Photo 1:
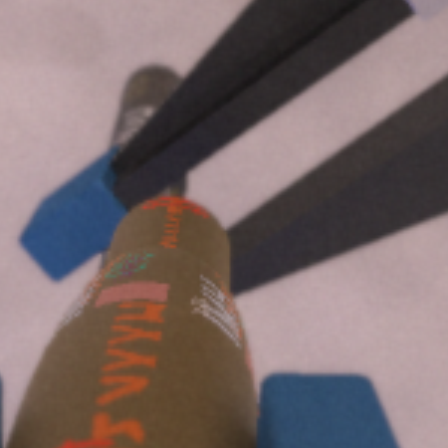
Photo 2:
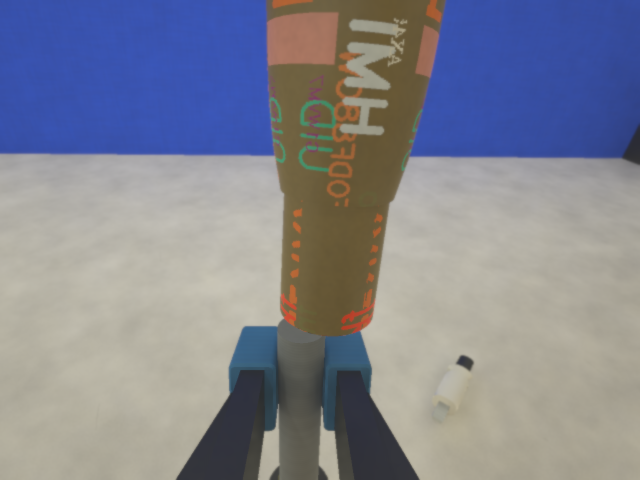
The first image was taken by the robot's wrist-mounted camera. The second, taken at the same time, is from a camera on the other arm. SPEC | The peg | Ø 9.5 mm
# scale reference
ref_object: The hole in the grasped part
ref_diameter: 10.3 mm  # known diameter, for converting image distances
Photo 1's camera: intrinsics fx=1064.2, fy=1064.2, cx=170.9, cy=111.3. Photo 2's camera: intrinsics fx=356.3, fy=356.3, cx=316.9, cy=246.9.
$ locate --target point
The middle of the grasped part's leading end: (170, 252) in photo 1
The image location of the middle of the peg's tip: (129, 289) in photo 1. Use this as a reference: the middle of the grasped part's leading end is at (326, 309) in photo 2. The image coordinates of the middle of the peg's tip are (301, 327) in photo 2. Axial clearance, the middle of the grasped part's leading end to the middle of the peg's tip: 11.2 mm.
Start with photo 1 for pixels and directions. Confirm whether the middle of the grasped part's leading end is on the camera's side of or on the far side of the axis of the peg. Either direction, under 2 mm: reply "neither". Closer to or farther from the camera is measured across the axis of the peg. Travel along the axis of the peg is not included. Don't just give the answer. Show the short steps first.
Photo 1: leading end at (170, 252), peg at (129, 289)
Photo 2: leading end at (326, 309), peg at (301, 327)
Let g be the gap along the axis, d the offset away from photo 1's camera, and s the offset to the right in photo 1
s ≈ 4.8 mm
In photo 1 it looks -5.0 mm out along the axis: 0.39 g + 0.92 d - 0.04 s = -5.0
In photo 2 it looks 2.8 mm out along the axis: 0.81 g + 0.41 d - 0.42 s = 2.8
Solving: g = 10.9 mm, d = -9.9 mm
So: Camera's side
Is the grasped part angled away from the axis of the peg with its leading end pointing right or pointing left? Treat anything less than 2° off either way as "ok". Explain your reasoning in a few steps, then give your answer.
Leading end at (170, 252)
30 mm back along its center line: (150, 364)
If it were straight, that would be at (165, 367)
The difference has a component of 15.2 px left
At about 10.51 px/mm, that's 15.2 / 10.51 = 1.4 mm
Its tail end leans asin(1.4 / 30) = 3° that way, so its leading end points right
So: Right
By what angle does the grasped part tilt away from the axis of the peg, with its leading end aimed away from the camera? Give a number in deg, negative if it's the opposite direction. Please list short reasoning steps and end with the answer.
If it were straight, the grasped part would be seen about 21° from end-on
It's seen about 21° from end-on
Its tail end leans 21 - 21 = 0°
So: 0
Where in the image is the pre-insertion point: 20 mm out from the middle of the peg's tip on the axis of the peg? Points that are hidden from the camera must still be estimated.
(120, 357)
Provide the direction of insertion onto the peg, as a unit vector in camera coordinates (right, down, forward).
[0.02, -0.23, 0.97]
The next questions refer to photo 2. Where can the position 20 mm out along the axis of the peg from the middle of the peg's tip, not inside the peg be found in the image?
(303, 232)
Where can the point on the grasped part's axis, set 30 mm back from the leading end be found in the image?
(345, 105)
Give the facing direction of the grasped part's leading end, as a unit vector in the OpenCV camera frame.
[-0.07, 0.93, 0.37]
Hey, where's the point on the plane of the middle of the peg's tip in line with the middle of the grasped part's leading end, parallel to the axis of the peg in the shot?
(323, 365)
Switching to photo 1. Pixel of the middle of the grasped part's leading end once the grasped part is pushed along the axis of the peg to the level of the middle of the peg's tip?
(172, 222)
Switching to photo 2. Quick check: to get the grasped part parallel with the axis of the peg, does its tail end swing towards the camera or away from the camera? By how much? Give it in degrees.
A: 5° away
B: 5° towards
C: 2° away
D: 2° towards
D
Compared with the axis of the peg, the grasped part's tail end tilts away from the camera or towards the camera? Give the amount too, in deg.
Away, 2°
